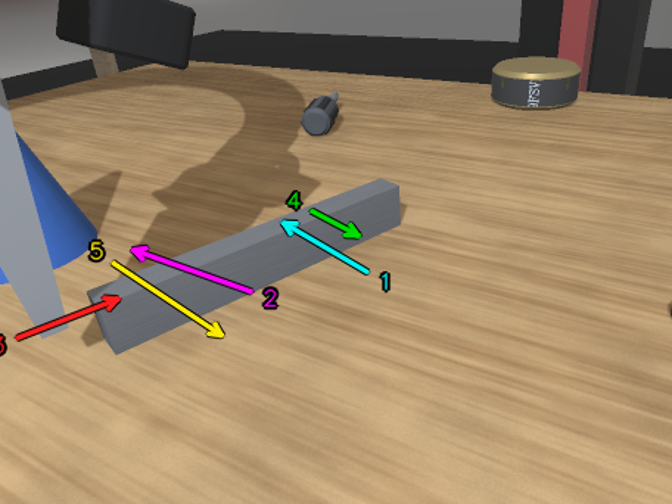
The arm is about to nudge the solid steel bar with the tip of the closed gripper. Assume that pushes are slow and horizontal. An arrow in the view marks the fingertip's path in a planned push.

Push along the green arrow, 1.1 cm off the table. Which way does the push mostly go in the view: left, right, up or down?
right

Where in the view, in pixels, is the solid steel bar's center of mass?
[269, 252]

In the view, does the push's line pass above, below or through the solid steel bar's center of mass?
Above it

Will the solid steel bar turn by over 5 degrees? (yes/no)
yes
